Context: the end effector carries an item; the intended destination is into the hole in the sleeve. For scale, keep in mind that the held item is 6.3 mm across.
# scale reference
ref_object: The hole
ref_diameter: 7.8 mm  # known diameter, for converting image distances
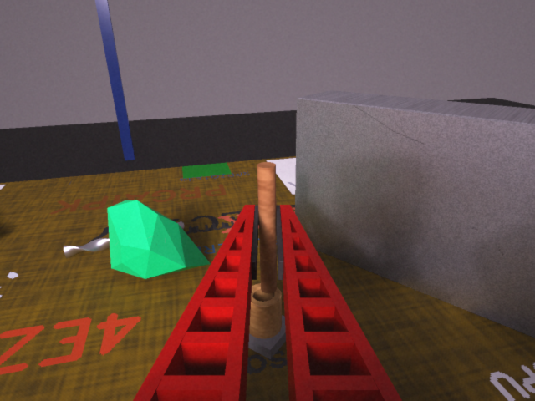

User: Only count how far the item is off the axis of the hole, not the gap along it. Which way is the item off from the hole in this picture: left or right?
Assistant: right
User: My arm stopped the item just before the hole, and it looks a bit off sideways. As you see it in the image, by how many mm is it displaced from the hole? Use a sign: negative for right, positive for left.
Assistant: -2.2 mm
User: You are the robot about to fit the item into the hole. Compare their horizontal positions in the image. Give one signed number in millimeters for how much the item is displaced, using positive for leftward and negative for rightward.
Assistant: -2.2 mm
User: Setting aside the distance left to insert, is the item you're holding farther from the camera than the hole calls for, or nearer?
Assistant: Farther
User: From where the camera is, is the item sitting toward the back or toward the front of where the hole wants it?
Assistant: back
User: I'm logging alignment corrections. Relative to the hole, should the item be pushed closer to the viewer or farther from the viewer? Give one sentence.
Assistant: It should be pushed closer to the viewer.
